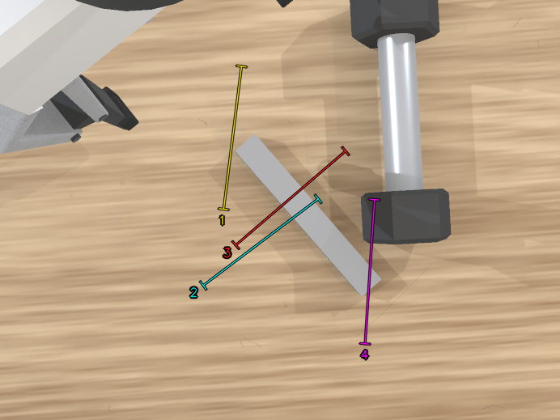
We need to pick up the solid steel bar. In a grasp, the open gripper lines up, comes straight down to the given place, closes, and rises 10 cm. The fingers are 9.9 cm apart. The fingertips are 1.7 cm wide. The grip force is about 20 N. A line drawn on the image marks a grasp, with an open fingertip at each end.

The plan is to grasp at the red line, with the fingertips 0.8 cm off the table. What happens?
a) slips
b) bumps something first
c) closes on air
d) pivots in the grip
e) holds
e
